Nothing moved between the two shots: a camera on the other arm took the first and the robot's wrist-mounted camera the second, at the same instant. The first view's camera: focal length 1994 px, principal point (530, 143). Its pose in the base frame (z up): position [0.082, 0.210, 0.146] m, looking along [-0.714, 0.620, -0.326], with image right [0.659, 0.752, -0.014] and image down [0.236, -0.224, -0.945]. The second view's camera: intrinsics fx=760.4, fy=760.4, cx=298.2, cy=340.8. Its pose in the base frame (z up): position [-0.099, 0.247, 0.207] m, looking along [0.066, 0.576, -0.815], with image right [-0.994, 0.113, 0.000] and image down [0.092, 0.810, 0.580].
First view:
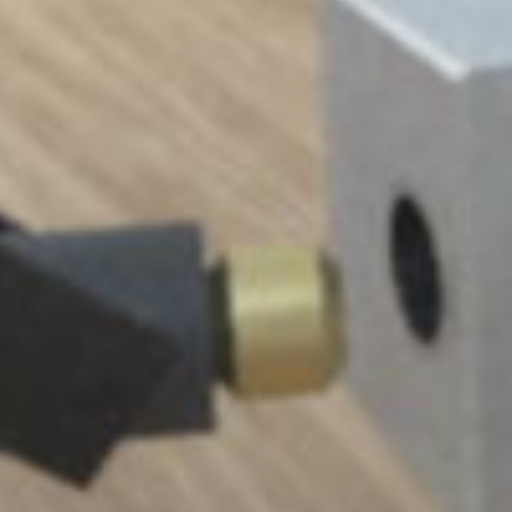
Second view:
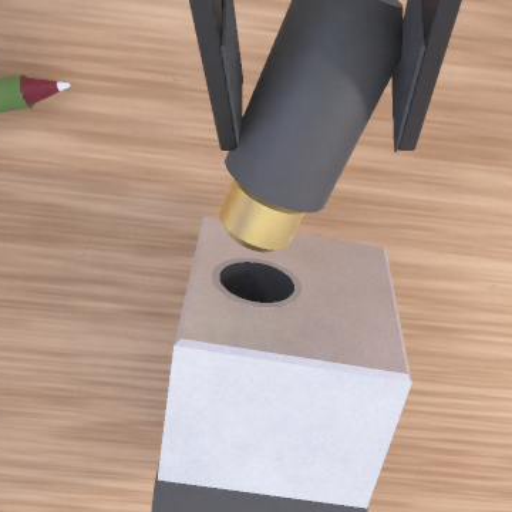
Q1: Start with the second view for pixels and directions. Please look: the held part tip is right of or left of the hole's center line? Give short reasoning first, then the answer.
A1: Tip at (250, 236), hole at (257, 281)
Gap along the axis ≈ 9.7 mm
Pushed straight in, it lands at (243, 274)
Its miss has a component of 14.6 px left
Scale that way ≈ 4.49 px/mm
Offset = 14.6 / 4.49 = 3.3 mm
=> Left

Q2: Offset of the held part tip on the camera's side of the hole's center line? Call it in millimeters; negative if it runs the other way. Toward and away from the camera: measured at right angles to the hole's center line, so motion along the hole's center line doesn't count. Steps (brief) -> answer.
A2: The second view: tip at (250, 236), hole at (257, 281)
The first view: tip at (341, 314), hole at (415, 269)
Let g be the gap along the axis, d the offset away from the second view's camera, and s the offset to the right in the second view
s ≈ -3.3 mm
In the second view it looks 9.4 mm out along the axis: 0.86 g + 0.51 d + 0.01 s = 9.4
In the first view it looks 3.4 mm across the axis (down is positive): 0.9 d - 0.44 s = 3.4
Solving: g = 9.7 mm, d = 2.2 mm
=> -2.2
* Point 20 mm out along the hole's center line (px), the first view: (238, 300)
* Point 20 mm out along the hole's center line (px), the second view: (272, 200)
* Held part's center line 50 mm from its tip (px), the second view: (354, 12)
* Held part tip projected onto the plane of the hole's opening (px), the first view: (426, 298)

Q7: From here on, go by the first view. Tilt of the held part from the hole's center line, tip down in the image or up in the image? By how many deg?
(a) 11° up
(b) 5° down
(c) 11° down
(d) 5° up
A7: b
